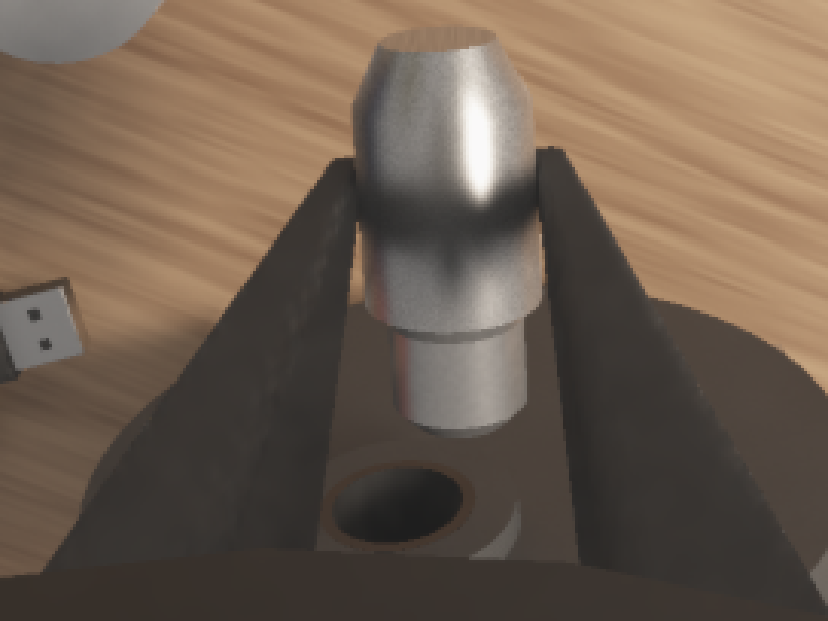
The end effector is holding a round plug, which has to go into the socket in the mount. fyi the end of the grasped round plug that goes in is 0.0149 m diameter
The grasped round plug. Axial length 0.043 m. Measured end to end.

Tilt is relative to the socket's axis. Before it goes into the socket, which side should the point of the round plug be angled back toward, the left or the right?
It should be angled back toward the right.
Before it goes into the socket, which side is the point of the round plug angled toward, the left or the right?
It's angled toward the left.
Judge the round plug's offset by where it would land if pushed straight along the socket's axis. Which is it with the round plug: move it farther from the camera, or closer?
Move it farther from the camera, 4.7 mm.
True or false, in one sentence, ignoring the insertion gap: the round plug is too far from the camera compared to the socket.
False, it is not too far from the camera.
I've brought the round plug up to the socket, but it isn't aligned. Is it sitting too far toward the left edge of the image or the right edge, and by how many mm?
The right edge, 8.5 mm
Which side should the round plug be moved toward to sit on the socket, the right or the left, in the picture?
left
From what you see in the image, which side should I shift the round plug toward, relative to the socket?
The left
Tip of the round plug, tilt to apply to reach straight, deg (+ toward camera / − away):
-2.5°
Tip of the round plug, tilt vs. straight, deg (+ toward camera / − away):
2.5°
